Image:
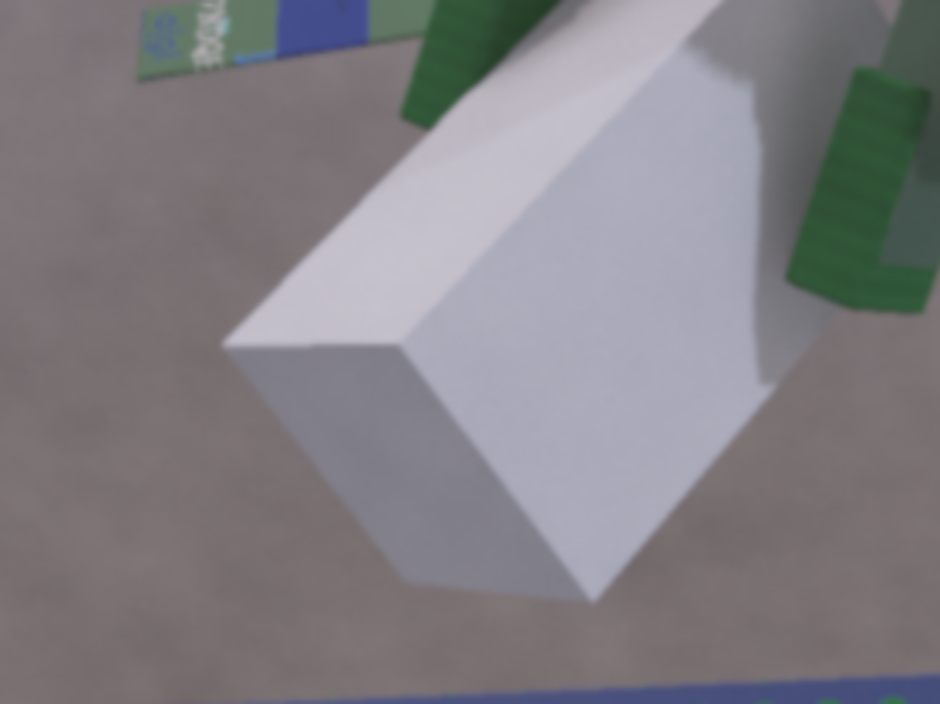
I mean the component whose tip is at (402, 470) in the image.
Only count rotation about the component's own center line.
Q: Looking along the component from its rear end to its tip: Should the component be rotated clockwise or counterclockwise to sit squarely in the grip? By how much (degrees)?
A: counterclockwise, 29°
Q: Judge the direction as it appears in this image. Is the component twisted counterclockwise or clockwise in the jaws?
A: counterclockwise
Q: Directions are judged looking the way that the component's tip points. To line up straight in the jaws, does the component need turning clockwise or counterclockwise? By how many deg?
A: counterclockwise, 29°
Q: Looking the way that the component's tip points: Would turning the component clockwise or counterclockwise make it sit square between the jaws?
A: counterclockwise
